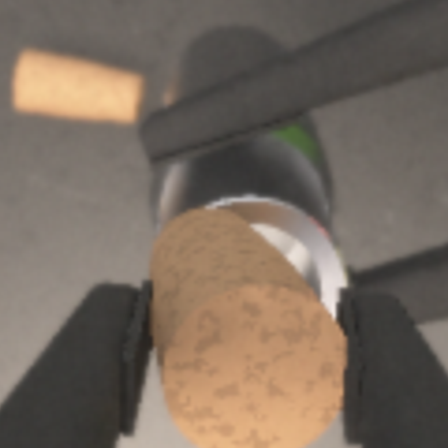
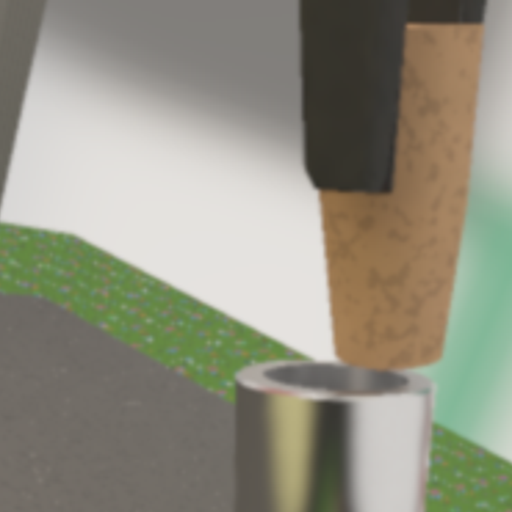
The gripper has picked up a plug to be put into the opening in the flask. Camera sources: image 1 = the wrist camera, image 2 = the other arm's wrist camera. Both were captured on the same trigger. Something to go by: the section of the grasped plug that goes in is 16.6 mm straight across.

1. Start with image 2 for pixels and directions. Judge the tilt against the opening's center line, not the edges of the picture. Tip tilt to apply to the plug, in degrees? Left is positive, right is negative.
+2°
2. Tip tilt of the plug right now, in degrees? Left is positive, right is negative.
-2°
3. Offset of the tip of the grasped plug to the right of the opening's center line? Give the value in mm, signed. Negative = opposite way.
+6.1
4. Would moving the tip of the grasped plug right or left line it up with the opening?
Left
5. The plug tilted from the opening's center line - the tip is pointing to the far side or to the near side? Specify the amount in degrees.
8 deg to the far side
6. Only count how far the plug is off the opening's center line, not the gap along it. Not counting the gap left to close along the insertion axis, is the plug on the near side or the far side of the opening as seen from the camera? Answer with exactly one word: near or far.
far
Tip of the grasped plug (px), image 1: (206,262)
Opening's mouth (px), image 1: (248,294)
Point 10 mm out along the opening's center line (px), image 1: (250,323)
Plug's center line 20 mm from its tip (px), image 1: (233,321)
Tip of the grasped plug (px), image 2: (388,353)
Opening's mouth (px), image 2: (335,376)
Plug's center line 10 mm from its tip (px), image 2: (390,268)
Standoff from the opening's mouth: 2.5 mm
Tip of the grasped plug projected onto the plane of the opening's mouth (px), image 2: (386,374)
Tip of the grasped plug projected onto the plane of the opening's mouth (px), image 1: (206,255)
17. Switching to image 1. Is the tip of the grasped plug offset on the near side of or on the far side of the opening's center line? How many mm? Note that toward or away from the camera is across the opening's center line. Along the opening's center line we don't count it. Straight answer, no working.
4.9 mm to the near side
